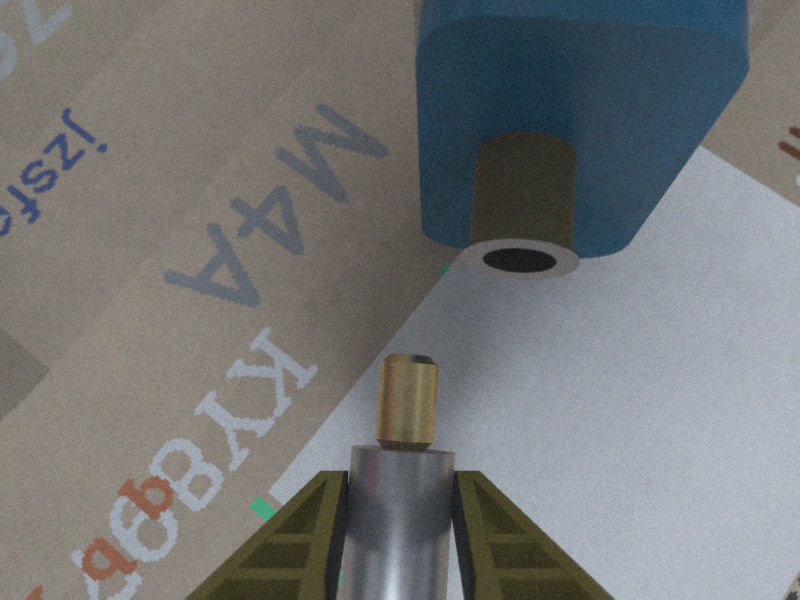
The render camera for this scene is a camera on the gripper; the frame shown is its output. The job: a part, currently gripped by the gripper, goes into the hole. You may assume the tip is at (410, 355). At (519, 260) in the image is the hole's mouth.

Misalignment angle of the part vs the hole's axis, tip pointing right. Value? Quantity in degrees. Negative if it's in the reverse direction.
-1
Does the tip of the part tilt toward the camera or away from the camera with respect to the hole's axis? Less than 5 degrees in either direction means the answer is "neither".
Toward
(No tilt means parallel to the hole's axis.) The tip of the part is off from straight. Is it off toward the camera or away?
toward
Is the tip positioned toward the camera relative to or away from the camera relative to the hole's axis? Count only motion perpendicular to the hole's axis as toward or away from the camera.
Away
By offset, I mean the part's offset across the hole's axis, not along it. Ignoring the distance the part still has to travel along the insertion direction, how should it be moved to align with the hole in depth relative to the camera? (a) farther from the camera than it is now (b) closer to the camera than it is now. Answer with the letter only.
b
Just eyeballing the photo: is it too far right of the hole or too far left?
It's too far left.
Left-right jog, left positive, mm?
-14.1 mm
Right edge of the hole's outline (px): (556, 263)
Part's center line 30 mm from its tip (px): (395, 560)
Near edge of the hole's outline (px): (523, 247)
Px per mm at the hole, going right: 7.8
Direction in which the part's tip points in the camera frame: [0.07, -0.99, 0.14]
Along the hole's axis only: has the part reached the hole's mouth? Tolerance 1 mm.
No
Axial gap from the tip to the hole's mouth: 9.7 mm
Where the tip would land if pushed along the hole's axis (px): (416, 294)
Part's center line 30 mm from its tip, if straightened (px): (389, 563)
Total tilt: 8 degrees
